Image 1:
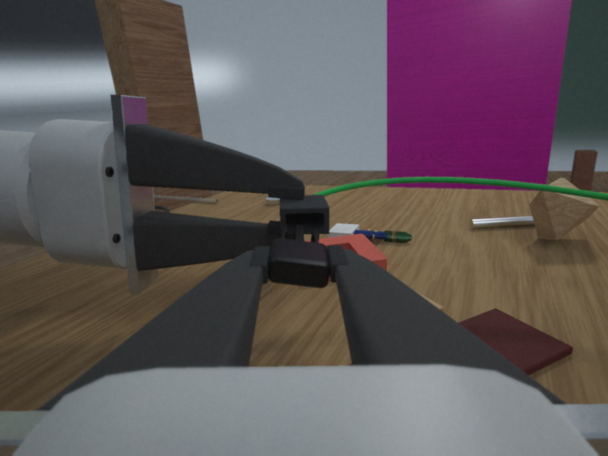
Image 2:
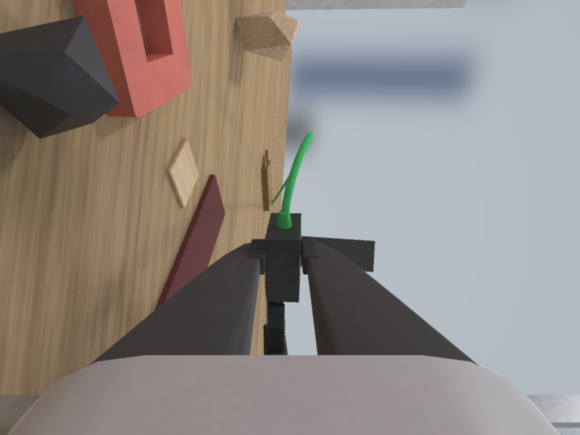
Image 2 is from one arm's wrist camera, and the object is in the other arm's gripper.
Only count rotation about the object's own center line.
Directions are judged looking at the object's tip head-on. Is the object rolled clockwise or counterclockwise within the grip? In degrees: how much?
8 deg counterclockwise

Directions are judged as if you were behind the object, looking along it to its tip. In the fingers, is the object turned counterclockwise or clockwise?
Clockwise

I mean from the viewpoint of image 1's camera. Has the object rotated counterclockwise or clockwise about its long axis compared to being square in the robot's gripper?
Clockwise
